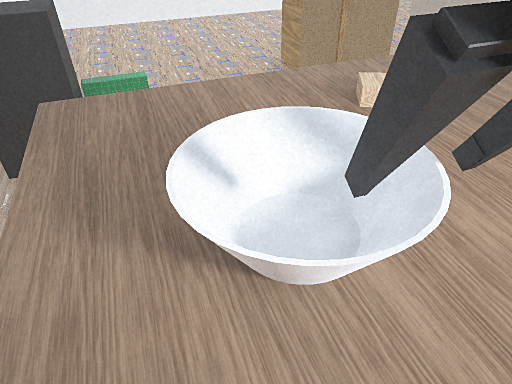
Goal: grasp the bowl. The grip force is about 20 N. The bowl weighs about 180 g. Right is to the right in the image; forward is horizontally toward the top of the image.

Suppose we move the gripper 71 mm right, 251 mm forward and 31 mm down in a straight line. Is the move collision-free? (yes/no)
no
